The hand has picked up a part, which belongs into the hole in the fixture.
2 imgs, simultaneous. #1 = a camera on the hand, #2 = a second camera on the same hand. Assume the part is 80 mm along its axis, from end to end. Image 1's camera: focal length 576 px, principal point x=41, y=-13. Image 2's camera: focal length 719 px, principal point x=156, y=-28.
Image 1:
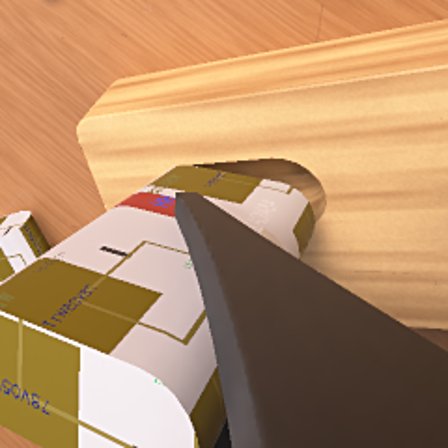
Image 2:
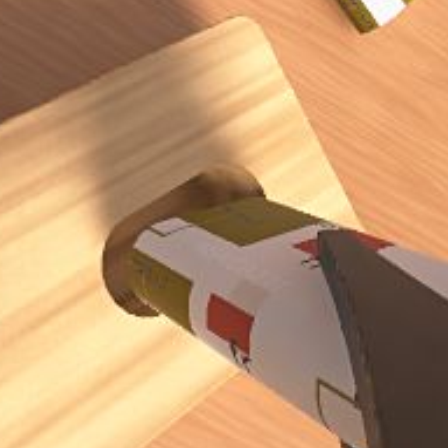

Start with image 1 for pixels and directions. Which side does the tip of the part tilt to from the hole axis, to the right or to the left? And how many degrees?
Right, 9°
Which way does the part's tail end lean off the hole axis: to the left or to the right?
Left
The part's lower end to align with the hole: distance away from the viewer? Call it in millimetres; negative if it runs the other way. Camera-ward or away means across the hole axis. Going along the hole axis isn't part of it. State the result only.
2
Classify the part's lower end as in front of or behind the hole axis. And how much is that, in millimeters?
In front, 2 mm
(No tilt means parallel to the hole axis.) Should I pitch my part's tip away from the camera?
No.
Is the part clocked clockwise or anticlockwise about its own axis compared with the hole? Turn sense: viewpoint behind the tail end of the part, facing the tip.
Clockwise
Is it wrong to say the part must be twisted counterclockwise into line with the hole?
No
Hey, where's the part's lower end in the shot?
x=232, y=204
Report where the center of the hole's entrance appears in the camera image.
x=238, y=195
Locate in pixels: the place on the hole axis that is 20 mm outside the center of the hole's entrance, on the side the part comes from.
x=222, y=248
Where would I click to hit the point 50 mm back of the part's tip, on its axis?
x=151, y=292
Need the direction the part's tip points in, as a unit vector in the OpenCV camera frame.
[0.55, 0.02, 0.83]
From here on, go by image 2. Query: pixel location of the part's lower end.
x=209, y=247
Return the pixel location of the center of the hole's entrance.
x=190, y=235
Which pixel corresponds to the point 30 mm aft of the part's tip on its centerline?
x=319, y=302
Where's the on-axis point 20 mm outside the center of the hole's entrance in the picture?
x=240, y=232
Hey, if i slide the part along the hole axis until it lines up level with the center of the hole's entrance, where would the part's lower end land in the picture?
x=193, y=248
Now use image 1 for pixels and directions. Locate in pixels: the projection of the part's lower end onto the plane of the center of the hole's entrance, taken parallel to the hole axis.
x=237, y=187
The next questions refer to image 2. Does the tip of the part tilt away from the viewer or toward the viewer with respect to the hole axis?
Toward
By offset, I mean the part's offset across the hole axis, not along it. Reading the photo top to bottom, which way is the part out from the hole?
Toward the bottom
